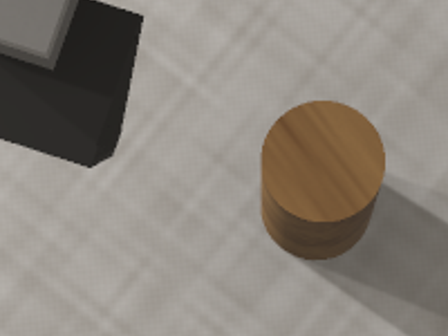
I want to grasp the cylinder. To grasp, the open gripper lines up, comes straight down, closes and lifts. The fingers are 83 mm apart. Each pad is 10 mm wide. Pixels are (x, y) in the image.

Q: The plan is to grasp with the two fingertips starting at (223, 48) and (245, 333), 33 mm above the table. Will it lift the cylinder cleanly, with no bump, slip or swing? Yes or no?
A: No
